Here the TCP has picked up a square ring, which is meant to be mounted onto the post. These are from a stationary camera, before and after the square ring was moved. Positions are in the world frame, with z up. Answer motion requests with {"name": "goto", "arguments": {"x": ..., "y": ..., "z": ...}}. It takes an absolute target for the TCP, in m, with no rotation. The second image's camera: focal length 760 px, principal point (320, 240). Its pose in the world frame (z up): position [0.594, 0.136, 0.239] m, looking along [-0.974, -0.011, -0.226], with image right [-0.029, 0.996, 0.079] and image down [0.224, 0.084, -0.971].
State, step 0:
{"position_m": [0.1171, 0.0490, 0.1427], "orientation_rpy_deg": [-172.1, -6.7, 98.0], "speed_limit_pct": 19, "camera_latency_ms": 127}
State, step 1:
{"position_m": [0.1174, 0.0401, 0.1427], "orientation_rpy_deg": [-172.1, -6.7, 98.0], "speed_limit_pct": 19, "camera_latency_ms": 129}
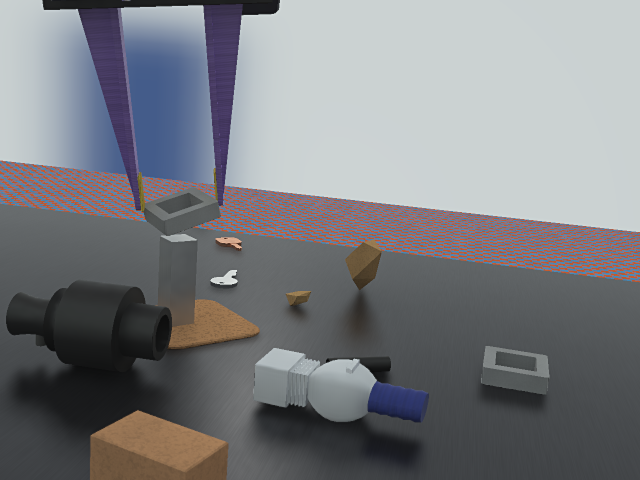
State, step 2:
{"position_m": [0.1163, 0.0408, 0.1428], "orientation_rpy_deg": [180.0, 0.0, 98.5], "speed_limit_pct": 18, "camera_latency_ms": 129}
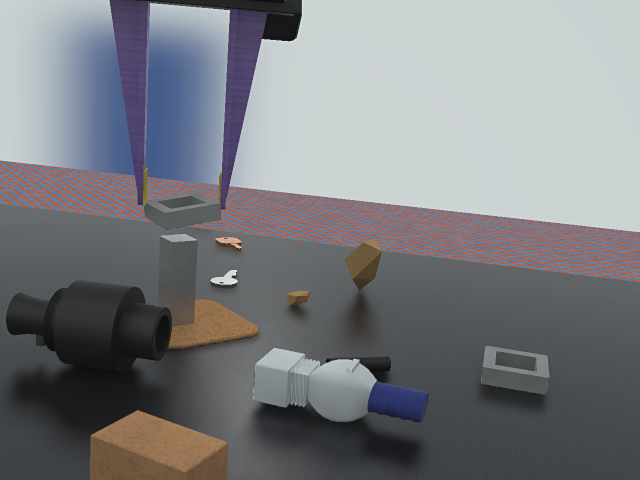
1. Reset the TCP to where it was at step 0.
{"name": "goto", "arguments": {"x": 0.1171, "y": 0.0490, "z": 0.1427}}
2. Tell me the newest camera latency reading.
129 ms
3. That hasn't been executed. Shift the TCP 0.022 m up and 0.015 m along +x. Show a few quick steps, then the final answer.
Now at [0.1163, 0.0408, 0.1428]
Move by [0.0150, 0.0000, 0.0220]
x: 0.1163 + 0.0150 = 0.1313
y: 0.0408 + 0.0000 = 0.0408
z: 0.1428 + 0.0220 = 0.1648
=> {"name": "goto", "arguments": {"x": 0.1313, "y": 0.0408, "z": 0.1648}}
